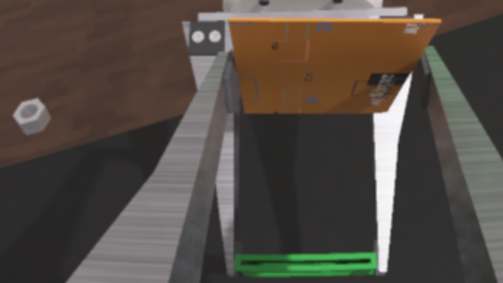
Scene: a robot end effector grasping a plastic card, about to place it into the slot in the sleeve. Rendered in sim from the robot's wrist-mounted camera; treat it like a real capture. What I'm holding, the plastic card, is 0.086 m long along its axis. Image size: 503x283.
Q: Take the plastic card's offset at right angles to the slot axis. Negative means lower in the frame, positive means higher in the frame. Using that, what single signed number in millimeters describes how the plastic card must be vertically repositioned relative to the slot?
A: -54.3 mm
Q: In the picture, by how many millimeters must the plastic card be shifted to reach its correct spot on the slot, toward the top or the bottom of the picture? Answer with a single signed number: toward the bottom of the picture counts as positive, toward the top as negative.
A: +54.3 mm
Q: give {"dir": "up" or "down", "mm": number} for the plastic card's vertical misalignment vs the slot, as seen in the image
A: {"dir": "up", "mm": 54.3}
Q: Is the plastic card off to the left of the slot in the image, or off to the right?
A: It's off to the right.
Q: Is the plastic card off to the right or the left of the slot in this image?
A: The right
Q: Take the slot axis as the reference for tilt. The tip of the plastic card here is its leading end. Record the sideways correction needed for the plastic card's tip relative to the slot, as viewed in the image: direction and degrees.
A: Right, 5°
